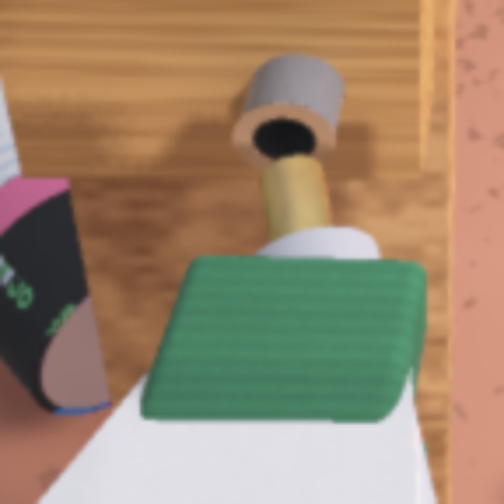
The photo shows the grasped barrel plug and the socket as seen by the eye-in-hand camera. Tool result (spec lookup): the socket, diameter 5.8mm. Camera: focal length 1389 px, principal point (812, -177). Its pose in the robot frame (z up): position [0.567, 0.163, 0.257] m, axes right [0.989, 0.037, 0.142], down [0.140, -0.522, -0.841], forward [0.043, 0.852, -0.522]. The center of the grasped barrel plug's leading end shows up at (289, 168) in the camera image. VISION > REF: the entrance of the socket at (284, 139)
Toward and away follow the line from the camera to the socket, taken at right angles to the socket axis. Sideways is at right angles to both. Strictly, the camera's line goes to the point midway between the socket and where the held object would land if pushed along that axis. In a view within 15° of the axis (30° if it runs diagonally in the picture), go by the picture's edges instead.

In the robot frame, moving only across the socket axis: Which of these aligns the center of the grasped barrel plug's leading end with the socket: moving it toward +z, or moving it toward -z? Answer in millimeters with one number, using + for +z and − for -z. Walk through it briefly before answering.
Move to the right ≈ -1.0 mm, along [0.96, 0.16, -0.22]
Move further from the camera ≈ -0.3 mm, along [-0.22, -0.04, -0.98]
z: -1.0 × -0.22 + -0.3 × -0.98 = 0.5 mm
So: 0.5
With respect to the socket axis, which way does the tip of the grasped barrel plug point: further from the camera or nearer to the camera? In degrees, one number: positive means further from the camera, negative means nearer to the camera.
-4
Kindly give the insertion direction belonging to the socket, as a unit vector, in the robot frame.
[-0.17, 0.99, 0.00]
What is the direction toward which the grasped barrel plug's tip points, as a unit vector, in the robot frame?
[-0.46, 0.88, 0.13]
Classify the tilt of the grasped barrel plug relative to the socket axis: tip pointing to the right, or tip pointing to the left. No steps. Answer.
left
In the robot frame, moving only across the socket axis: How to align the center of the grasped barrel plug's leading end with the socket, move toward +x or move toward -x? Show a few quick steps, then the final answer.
Move to the right ≈ -1.0 mm, along [0.96, 0.16, -0.22]
Move further from the camera ≈ -0.3 mm, along [-0.22, -0.04, -0.98]
x: -1.0 × 0.96 + -0.3 × -0.22 = -0.9 mm
So: -x
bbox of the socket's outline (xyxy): [252, 117, 316, 161]
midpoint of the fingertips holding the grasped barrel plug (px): (318, 384)
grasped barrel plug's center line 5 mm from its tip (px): (298, 212)
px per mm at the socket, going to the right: 11.2
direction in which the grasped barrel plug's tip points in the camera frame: [-0.40, -0.63, 0.66]
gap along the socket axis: 3.1 mm
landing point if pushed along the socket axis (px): (295, 144)
